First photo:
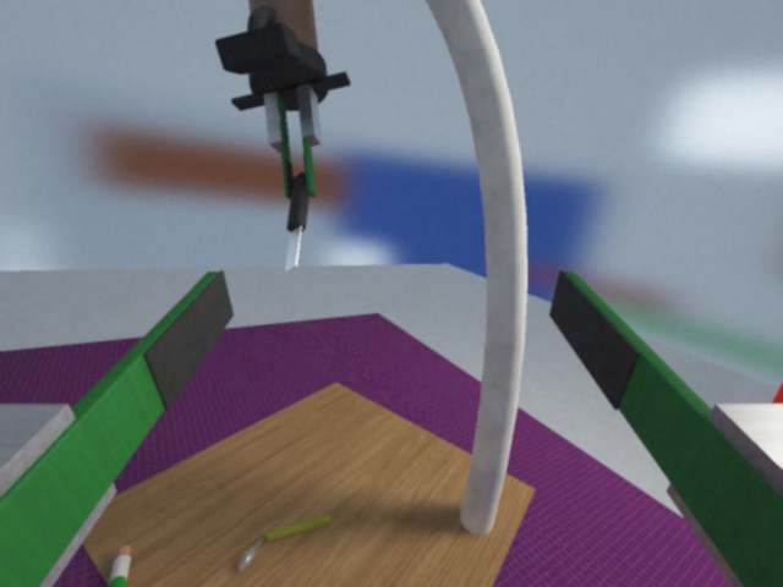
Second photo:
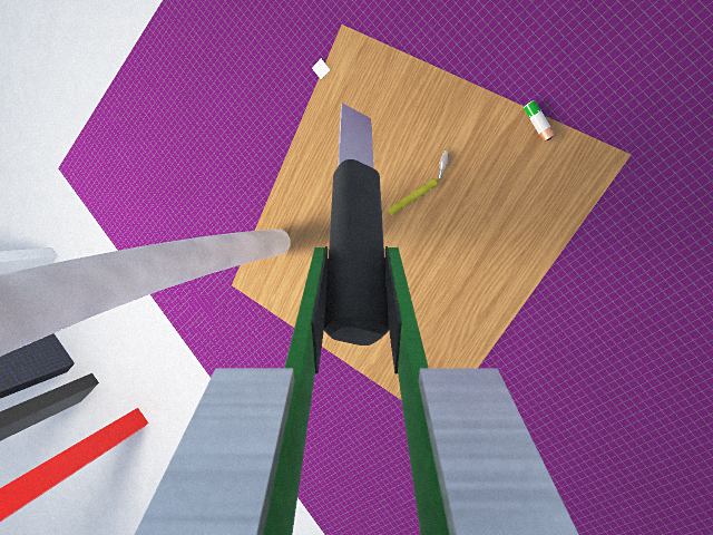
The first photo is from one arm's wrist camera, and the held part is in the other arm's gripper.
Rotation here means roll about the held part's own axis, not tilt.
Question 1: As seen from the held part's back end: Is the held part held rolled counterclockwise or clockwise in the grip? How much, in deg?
29.7 degrees clockwise
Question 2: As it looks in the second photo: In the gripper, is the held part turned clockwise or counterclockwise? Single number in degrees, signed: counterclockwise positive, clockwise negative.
-29.7
